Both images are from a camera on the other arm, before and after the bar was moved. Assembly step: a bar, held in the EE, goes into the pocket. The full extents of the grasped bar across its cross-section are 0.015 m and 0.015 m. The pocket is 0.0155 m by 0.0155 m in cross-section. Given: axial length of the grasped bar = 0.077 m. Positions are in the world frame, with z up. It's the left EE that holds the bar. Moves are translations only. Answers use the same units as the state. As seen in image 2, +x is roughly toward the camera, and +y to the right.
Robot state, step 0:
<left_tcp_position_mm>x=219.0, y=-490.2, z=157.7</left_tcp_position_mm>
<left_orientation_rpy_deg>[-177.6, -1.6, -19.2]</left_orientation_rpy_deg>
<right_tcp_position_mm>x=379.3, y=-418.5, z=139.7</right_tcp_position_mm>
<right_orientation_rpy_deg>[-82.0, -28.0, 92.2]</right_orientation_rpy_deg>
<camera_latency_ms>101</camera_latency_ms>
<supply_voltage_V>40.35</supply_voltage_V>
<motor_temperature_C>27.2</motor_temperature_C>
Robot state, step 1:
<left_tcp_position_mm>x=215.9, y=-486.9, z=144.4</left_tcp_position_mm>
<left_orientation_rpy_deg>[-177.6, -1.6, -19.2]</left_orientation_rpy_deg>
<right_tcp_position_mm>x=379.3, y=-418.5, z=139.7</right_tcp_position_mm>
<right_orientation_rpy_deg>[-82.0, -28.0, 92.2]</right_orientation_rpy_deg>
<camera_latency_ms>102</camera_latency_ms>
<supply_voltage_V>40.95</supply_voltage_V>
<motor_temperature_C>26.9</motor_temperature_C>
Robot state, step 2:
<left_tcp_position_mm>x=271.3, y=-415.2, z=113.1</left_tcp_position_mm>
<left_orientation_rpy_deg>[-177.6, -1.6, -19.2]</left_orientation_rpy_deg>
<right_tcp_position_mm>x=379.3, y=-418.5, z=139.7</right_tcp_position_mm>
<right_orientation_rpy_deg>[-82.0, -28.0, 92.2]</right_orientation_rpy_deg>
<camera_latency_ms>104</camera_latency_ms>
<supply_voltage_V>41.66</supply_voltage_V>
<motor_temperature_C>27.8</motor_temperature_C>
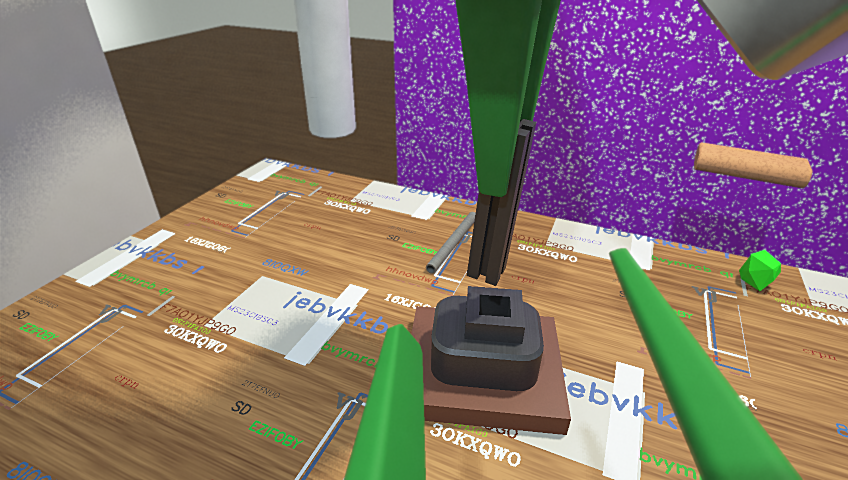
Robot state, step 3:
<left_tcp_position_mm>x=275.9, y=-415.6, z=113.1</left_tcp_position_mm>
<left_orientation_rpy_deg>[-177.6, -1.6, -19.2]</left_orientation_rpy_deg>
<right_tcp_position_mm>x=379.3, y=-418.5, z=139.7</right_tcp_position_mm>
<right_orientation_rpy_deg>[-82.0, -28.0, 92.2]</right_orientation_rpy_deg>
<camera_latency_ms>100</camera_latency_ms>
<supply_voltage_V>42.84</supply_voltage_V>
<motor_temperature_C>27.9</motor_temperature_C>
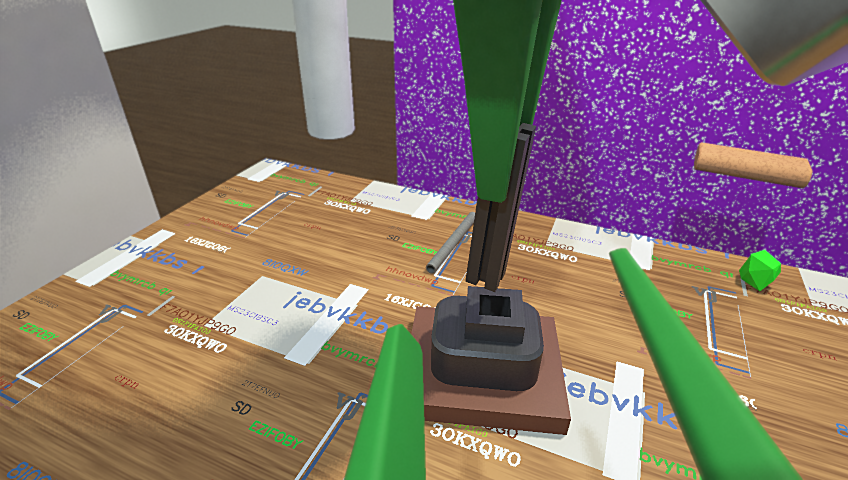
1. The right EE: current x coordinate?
379.3 mm
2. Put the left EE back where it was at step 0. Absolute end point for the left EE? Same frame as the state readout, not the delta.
x=219.0, y=-490.2, z=157.7
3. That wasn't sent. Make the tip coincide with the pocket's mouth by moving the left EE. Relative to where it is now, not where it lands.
x=-0.7, y=6.0, z=-17.6
